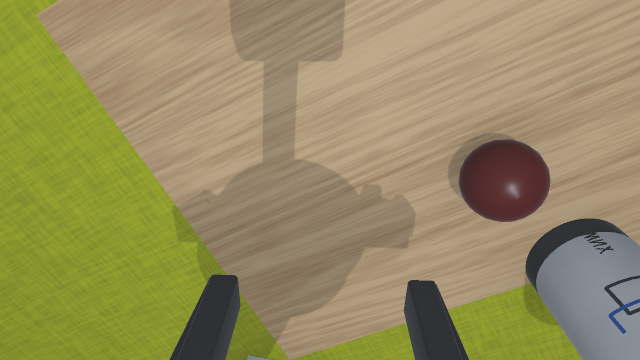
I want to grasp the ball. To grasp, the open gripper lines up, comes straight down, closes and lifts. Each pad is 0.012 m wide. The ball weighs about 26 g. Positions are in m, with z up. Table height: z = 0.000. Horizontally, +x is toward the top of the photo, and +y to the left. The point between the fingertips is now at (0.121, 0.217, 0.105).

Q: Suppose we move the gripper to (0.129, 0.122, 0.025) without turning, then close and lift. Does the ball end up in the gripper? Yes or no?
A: Yes

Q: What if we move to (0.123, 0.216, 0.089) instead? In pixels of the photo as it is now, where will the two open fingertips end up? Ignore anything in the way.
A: (250, 258) and (401, 262)
